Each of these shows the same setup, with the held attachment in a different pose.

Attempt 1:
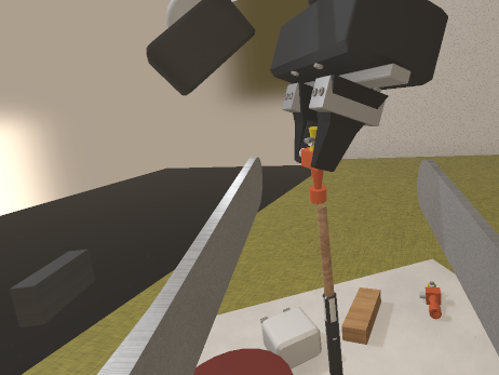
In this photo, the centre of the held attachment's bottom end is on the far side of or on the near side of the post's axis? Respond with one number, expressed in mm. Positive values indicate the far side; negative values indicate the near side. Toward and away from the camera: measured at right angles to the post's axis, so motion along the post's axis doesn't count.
2.0
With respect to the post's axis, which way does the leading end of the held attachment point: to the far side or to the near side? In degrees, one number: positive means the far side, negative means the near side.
9.7
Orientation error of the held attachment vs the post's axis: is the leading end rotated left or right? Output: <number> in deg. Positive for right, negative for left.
-3.1
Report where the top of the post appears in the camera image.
(321, 206)
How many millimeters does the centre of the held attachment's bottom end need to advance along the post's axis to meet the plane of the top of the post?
3.4 mm

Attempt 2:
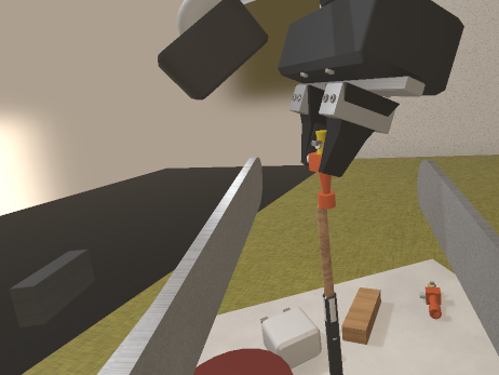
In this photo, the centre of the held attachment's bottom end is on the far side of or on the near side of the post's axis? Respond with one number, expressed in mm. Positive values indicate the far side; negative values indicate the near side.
-2.3
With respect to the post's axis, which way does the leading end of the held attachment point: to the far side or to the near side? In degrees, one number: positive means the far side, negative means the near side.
2.7
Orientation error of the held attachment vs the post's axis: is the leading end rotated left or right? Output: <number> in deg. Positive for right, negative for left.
-1.6
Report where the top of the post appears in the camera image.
(321, 206)
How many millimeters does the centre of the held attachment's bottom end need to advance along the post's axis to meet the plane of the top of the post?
0.4 mm

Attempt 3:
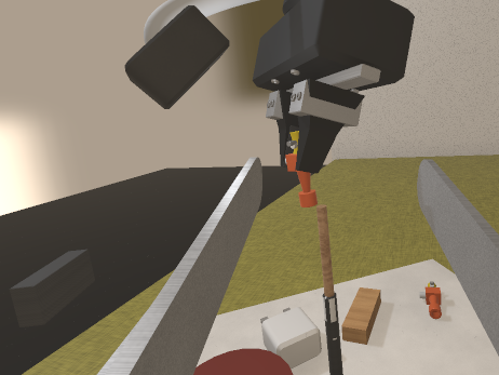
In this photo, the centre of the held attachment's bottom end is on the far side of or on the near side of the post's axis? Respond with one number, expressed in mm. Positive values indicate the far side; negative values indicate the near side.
2.0
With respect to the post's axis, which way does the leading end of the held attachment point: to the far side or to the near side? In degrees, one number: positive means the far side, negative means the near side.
-1.7
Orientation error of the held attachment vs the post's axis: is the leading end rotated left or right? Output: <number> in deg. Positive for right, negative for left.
3.9
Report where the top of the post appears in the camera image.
(321, 206)
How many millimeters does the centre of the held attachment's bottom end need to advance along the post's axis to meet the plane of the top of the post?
1.0 mm

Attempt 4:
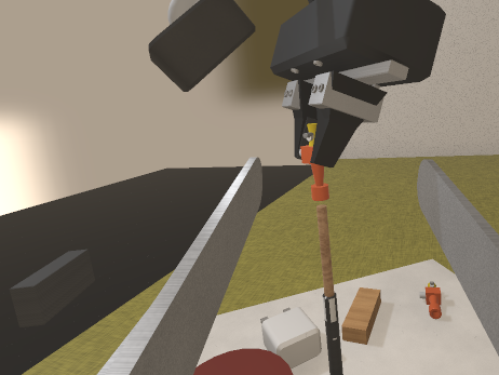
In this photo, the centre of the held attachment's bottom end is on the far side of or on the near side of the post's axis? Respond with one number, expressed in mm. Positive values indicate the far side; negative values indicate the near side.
0.0
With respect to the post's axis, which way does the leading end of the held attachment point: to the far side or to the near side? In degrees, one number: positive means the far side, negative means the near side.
0.0
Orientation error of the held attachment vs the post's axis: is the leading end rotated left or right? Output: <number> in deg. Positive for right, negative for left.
0.0
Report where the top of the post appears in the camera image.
(321, 206)
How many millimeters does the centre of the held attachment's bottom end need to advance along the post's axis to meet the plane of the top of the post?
4.9 mm

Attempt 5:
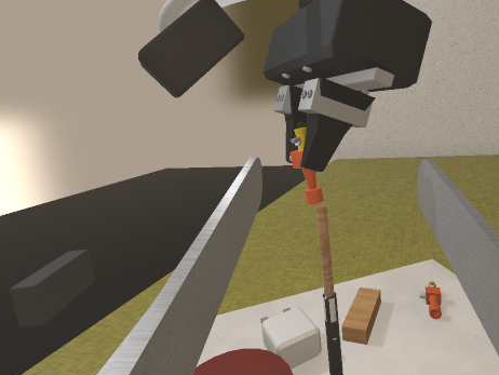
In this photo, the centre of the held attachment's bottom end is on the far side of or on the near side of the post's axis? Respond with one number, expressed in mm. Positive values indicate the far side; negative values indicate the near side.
1.8
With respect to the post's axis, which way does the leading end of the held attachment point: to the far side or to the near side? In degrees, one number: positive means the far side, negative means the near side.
-1.7
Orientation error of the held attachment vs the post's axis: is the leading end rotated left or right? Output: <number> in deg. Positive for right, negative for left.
5.9
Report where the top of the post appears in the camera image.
(321, 206)
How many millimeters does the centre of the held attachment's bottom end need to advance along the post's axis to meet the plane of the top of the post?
2.8 mm

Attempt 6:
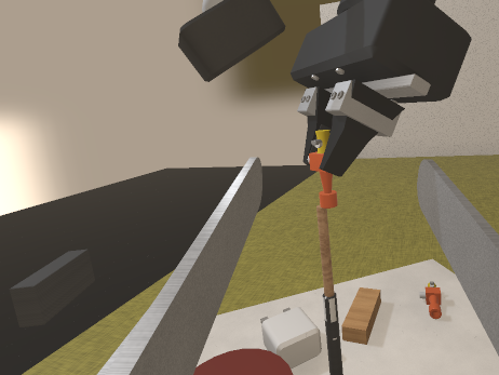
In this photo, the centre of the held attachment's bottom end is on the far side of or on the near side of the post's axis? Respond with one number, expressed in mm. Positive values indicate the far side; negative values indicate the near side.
-2.2
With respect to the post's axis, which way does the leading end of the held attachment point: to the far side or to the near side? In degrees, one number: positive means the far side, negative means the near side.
0.0
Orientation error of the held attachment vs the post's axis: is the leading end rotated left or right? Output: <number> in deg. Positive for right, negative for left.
0.0
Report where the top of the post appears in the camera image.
(321, 206)
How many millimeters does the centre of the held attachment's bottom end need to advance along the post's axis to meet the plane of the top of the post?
0.5 mm

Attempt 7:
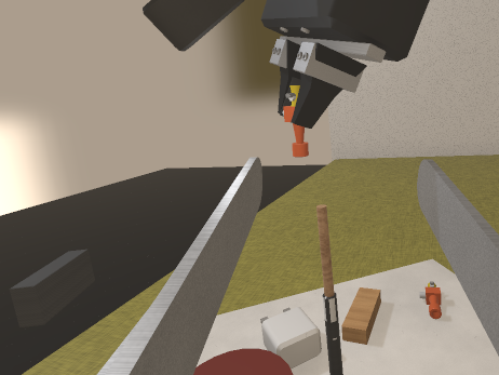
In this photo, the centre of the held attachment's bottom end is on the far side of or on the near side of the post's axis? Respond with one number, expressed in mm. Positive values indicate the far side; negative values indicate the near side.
24.1
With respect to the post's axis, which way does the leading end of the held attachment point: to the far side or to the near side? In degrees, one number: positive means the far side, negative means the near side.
2.8
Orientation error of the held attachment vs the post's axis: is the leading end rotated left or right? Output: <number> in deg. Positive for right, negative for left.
-2.2
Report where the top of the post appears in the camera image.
(321, 206)
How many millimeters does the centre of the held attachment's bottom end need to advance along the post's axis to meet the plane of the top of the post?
29.1 mm

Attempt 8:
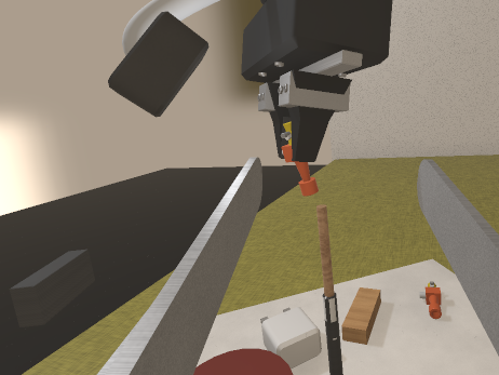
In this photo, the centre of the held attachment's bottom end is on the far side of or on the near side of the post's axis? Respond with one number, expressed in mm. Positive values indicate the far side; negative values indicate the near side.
6.5
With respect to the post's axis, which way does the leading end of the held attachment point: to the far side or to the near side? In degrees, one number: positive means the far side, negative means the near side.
1.7
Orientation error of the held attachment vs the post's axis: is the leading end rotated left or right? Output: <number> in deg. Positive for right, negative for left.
10.8
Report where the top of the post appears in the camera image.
(321, 206)
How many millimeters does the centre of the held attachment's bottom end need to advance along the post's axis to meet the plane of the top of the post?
7.3 mm
